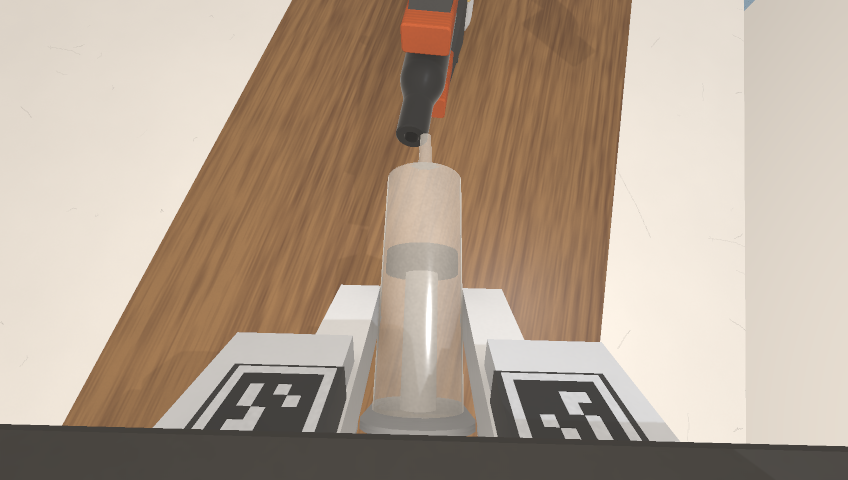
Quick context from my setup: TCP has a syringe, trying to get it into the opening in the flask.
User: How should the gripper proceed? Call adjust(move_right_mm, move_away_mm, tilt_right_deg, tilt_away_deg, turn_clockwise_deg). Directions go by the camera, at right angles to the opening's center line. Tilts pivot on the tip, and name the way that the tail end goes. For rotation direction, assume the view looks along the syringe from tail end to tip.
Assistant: adjust(-4.6, 4.0, -7, -4, 0)
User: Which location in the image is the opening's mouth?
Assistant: [411, 137]
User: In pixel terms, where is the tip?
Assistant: [425, 136]
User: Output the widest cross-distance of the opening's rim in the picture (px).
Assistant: 15 px
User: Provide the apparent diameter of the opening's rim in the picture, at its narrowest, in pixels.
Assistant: 10 px
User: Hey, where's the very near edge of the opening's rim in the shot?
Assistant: [412, 132]
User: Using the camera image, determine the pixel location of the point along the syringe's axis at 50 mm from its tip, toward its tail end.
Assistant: [421, 291]
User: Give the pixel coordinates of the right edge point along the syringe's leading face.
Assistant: [431, 137]
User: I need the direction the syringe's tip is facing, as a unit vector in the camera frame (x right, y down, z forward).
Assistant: [0.03, -0.95, 0.31]
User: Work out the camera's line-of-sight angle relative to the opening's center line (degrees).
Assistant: 50°
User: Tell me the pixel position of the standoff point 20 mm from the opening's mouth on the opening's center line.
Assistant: [401, 187]
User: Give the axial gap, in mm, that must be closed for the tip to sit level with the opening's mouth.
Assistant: 1.9 mm
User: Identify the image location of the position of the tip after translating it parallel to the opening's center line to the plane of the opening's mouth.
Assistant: [426, 132]
